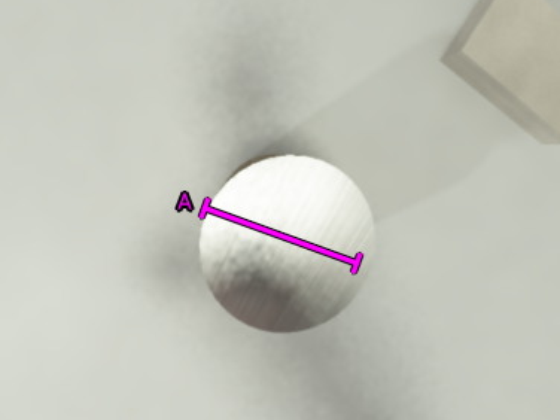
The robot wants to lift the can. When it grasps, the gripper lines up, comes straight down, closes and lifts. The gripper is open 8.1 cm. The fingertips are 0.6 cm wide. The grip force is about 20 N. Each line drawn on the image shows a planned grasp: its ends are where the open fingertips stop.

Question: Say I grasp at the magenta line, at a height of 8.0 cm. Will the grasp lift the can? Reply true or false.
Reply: true
